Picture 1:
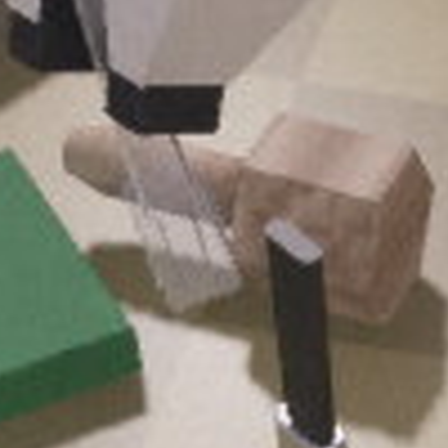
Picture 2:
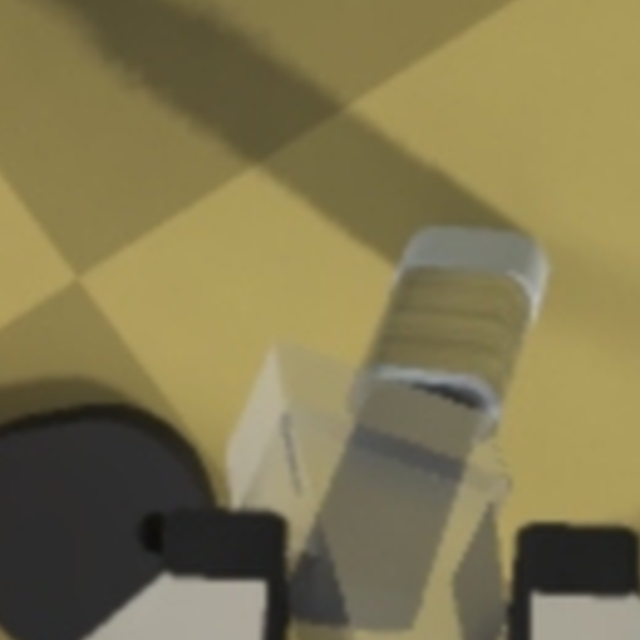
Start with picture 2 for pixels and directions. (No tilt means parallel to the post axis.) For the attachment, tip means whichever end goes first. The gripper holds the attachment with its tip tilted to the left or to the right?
The tip is tilted to the left.
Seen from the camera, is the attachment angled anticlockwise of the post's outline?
No
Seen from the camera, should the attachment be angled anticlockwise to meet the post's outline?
Yes
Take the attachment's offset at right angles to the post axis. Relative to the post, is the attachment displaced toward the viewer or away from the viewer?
Toward the viewer
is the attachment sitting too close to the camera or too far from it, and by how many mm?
too close to the camera, 12 mm
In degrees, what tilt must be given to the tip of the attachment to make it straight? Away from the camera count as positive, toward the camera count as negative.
-6.8°
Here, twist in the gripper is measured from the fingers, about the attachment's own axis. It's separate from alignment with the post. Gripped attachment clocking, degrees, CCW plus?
-21.7°
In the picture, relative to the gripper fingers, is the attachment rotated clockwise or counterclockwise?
It's rotated clockwise.
